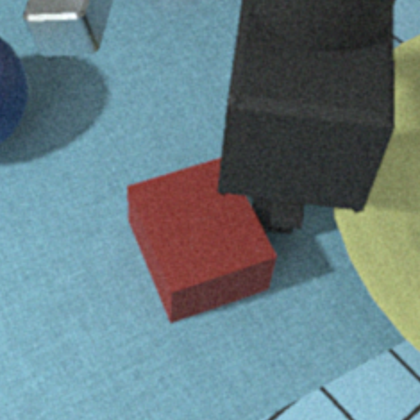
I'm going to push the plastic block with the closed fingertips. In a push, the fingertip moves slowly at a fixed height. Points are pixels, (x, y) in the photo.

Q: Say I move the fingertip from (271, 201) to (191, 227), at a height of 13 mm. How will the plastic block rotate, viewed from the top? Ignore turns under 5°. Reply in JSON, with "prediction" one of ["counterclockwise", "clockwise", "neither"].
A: {"prediction": "counterclockwise"}
